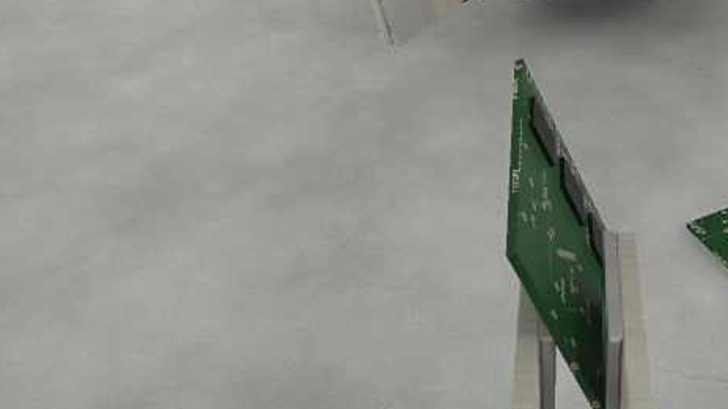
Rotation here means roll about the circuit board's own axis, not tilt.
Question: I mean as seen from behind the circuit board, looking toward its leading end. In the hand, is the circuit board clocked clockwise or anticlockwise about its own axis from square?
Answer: Anticlockwise
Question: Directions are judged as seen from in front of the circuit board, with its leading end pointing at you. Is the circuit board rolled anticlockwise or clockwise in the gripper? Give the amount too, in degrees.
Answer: Clockwise, 22°
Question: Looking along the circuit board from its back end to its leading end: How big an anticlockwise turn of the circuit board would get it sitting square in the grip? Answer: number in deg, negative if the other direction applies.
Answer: -22
